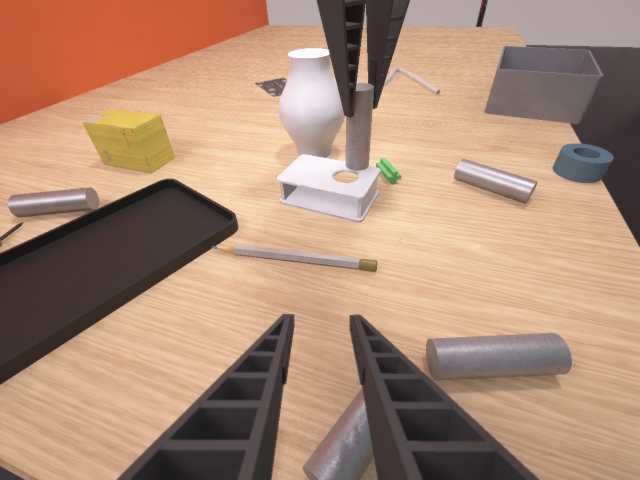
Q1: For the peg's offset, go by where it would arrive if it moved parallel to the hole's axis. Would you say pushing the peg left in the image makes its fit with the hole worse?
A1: No

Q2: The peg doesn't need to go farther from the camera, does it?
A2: No, it doesn't.

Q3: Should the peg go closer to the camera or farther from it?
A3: Closer
